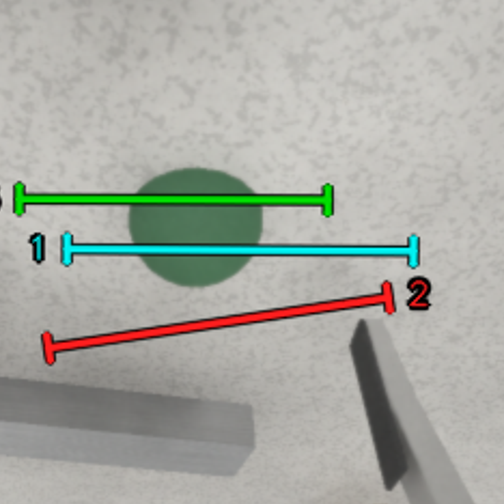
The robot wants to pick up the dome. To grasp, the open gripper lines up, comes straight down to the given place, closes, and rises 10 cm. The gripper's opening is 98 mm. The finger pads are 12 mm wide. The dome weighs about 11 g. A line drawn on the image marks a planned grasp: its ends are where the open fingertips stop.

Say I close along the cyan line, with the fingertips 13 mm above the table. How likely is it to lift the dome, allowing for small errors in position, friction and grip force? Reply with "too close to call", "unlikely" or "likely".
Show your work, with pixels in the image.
Open fingertips: (67, 249) and (413, 251)
Way in: clear.
The fingers overlap it by 7 mm from their tips.
They meet a corner or a slope.
That's too steep for friction to hold.
Answer: unlikely
